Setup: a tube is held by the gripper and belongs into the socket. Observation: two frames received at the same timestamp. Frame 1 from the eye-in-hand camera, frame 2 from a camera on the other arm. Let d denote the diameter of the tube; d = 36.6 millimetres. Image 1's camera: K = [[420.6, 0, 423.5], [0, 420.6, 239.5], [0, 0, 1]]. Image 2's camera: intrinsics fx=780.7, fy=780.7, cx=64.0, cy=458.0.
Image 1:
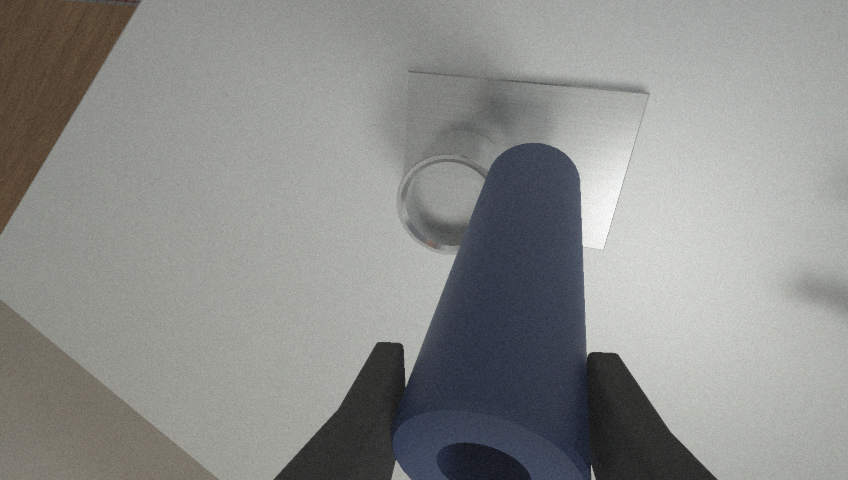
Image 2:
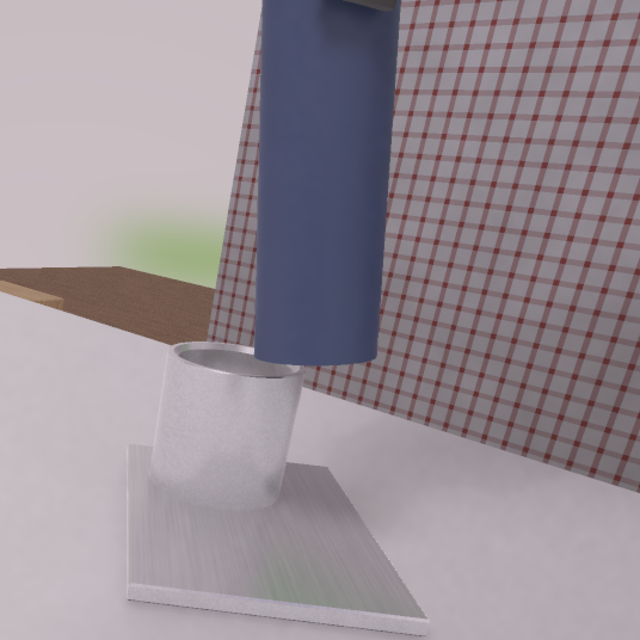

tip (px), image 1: (531, 186)
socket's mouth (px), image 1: (448, 207)
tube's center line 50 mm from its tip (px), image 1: (519, 258)
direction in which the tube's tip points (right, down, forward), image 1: [0.28, -0.54, 0.79]
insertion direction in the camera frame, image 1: [0.20, -0.43, 0.88]
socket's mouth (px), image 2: (235, 357)
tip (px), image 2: (314, 355)
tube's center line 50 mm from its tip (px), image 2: (321, 186)
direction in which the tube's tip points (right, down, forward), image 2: [0.04, 0.96, 0.28]
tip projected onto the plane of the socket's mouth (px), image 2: (306, 389)
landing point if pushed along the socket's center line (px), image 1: (531, 178)
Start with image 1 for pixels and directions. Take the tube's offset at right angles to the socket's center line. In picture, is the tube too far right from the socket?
Yes
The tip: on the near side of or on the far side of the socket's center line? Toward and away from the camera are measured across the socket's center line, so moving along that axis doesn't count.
near side
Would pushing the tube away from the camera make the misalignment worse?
No
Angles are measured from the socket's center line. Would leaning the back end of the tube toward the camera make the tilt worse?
No
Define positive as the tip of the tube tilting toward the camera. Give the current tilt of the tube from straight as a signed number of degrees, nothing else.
9
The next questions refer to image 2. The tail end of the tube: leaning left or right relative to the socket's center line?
left
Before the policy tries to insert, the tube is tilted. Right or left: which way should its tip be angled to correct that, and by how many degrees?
Left, 9 degrees
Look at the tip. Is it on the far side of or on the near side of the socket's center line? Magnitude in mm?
near side, 29.0 mm
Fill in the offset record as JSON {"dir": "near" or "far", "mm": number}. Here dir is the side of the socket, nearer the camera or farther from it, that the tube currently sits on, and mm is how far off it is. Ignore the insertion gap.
{"dir": "near", "mm": 29.0}
